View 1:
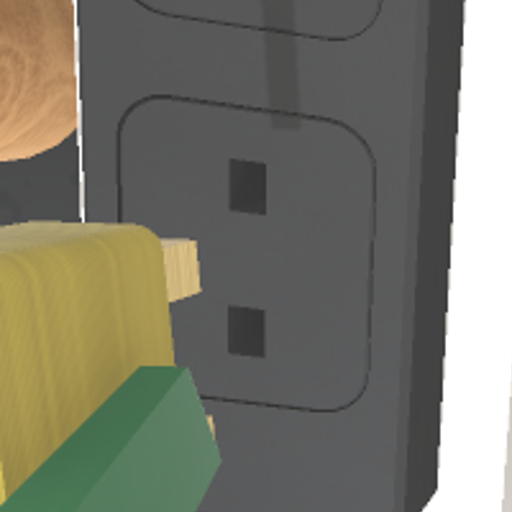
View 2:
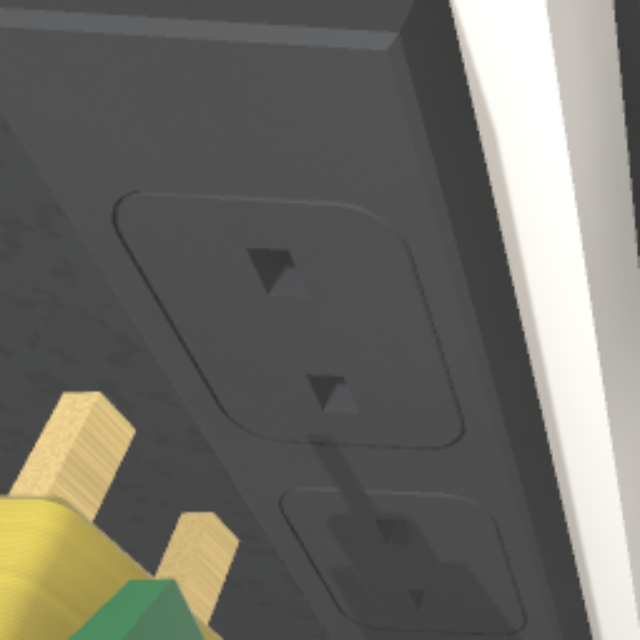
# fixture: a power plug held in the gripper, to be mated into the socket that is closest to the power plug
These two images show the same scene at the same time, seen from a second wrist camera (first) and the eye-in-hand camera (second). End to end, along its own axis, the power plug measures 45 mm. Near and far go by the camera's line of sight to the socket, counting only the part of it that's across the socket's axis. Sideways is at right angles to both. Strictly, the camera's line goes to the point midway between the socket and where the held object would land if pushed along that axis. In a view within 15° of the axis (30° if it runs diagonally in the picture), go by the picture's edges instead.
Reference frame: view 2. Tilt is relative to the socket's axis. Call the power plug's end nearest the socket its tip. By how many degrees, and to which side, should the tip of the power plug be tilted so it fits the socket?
1.9° to the right
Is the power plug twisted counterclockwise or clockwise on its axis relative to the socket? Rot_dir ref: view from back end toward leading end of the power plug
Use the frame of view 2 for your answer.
Counterclockwise
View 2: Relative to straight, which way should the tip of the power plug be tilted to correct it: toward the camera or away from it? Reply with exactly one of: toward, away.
away
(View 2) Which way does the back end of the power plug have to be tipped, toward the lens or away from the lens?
Toward the lens
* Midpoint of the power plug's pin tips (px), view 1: (191, 353)
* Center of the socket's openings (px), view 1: (247, 260)
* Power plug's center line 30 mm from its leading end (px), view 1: (22, 429)
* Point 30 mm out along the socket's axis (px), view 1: (127, 311)
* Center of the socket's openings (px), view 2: (307, 337)
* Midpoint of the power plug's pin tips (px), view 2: (161, 470)
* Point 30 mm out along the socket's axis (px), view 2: (231, 509)
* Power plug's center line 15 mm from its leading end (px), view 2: (112, 579)
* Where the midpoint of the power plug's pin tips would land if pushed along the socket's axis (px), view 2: (244, 307)
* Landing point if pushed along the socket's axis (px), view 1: (292, 298)
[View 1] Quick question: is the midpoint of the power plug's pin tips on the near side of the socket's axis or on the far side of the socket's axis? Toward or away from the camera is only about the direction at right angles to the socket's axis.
Near side
